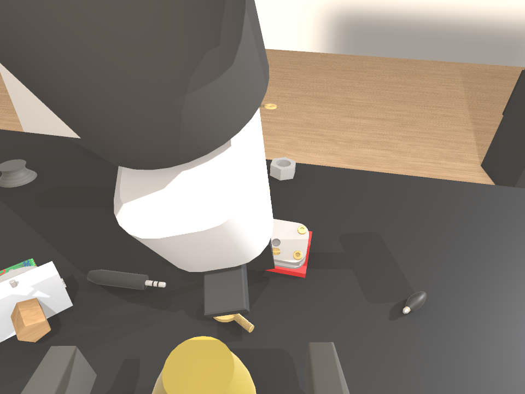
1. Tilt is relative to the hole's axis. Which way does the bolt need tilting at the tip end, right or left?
Left

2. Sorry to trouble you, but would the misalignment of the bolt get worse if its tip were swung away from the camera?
Yes

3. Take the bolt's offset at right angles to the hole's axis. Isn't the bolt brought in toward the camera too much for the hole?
Yes

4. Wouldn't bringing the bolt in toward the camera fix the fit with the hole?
No

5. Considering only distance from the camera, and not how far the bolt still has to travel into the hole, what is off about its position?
It is too close to the camera
